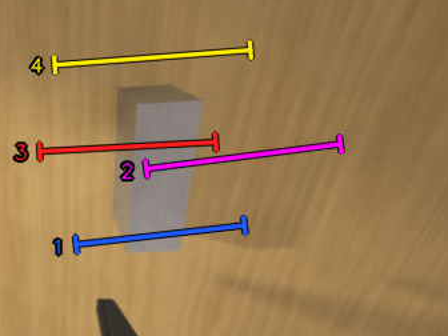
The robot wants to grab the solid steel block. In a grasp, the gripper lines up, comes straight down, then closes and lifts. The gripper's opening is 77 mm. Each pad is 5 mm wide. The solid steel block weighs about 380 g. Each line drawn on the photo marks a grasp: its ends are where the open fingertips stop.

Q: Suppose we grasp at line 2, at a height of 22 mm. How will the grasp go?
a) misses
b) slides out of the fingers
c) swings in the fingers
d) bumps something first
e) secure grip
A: d
